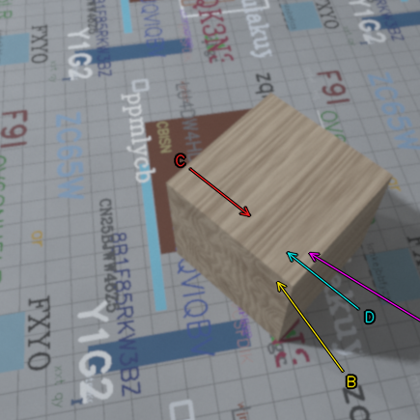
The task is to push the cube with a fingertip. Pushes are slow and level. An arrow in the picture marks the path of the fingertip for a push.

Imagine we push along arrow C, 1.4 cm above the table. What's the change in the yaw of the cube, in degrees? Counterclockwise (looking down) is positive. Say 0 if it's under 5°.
0
